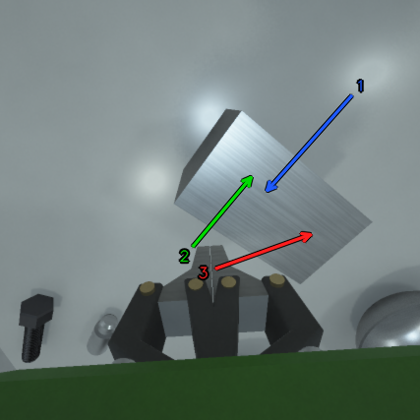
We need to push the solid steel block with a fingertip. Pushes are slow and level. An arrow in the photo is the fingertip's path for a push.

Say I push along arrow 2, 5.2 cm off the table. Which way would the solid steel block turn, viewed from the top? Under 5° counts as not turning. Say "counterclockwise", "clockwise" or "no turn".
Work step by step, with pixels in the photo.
The push goes from (193, 246) to (250, 177).
In the photo, it goes mostly up.
The center of mass is at (260, 190). Projected to the push's height, it's at (268, 202).
The push's line passes left of the center of mass.
Pushing up, left of the center of mass, turns it clockwise.
Answer: clockwise
